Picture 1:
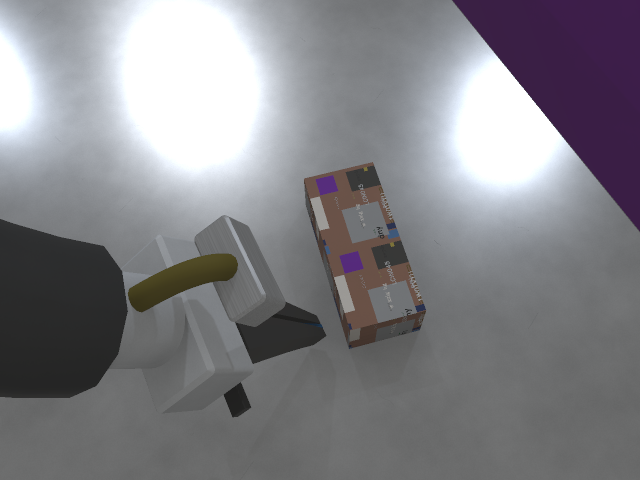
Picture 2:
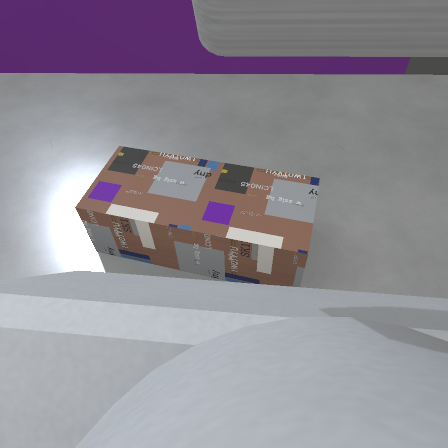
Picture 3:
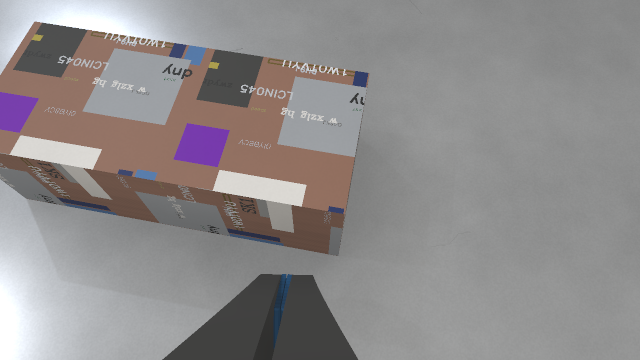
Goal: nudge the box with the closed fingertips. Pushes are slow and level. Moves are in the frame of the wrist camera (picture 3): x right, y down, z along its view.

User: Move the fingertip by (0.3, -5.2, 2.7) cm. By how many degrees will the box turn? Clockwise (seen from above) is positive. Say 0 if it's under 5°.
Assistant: -28

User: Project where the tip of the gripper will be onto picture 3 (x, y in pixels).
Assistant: (299, 143)

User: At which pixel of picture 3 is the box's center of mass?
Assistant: (187, 139)
